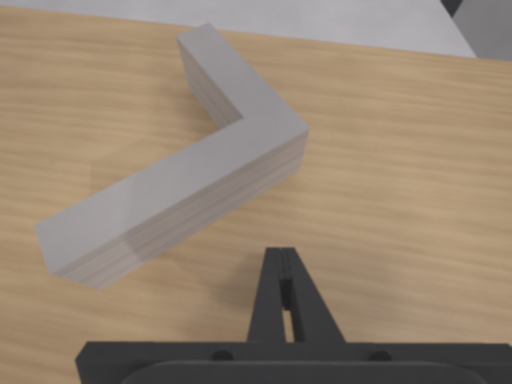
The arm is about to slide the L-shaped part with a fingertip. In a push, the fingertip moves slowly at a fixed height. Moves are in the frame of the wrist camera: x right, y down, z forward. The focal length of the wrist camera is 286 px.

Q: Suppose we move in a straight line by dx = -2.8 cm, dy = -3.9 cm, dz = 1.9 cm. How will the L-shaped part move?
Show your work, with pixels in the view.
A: The push goes from [279, 261] to [219, 172].
In the view, it goes mostly up.
The center of mass is at [207, 150]. Projected to the push's height, it's at [210, 160].
The push's line passes through the center of mass.
Pushing up, through the center of mass, slides it with almost no turn.
Answer: It slides along with almost no turn.

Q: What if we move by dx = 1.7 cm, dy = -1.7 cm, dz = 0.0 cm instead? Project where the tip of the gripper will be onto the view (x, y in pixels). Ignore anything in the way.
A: [319, 220]
